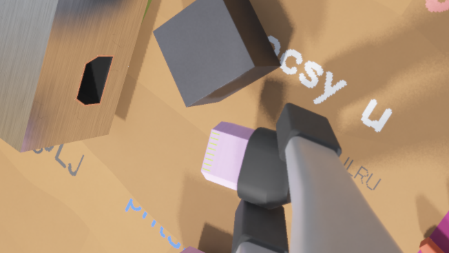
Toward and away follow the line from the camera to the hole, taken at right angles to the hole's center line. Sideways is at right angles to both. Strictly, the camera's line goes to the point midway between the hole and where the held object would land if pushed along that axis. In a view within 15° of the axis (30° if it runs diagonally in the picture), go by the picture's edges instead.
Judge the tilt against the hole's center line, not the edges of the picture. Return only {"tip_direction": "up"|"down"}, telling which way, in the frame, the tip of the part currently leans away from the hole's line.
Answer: {"tip_direction": "down"}
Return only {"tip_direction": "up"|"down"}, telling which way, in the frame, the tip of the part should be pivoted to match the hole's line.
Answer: {"tip_direction": "up"}
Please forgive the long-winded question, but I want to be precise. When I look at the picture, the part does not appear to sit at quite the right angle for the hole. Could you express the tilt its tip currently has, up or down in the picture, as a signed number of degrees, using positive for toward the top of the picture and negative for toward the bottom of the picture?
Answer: -9.9°
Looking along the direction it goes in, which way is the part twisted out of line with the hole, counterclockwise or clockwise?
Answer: It's twisted 11.0° clockwise out of line.
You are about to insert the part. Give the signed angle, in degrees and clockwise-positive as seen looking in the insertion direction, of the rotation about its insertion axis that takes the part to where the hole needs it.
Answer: -11.0°
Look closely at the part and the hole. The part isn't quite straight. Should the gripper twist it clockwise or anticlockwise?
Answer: anticlockwise
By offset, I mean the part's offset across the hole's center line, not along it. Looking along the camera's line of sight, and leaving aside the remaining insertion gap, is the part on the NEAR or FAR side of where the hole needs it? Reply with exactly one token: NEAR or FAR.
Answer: FAR
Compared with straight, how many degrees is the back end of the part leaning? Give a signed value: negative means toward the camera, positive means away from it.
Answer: -4.9°
